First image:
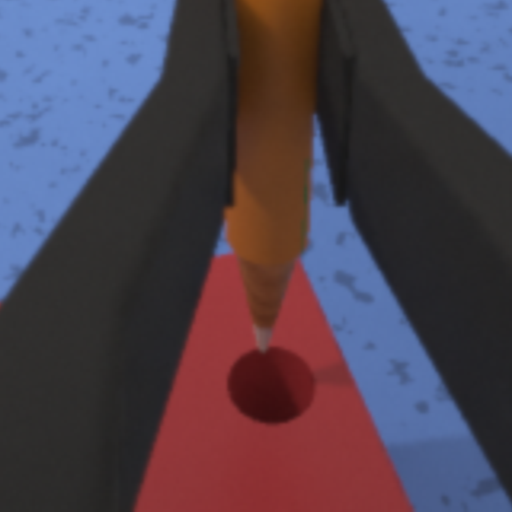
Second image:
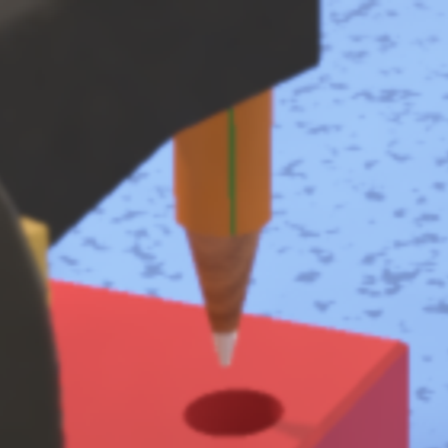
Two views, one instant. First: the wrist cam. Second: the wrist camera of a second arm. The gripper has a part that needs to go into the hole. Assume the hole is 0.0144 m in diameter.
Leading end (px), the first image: (263, 347)
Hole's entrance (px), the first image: (271, 383)
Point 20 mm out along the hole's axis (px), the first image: (272, 282)
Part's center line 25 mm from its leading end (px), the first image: (268, 212)
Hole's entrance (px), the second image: (233, 412)
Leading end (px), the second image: (224, 363)
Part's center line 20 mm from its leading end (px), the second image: (223, 223)
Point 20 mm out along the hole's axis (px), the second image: (225, 277)
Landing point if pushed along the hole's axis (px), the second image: (227, 409)
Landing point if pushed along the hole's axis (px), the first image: (262, 382)
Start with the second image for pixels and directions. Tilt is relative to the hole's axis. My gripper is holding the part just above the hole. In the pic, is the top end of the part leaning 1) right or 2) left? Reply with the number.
1
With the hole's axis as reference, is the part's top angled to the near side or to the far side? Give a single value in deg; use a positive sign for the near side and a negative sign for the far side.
-1
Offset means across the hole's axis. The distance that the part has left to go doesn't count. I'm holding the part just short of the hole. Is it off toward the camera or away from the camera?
It's off away from the camera.
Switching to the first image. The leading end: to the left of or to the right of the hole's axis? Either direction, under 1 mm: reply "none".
Left
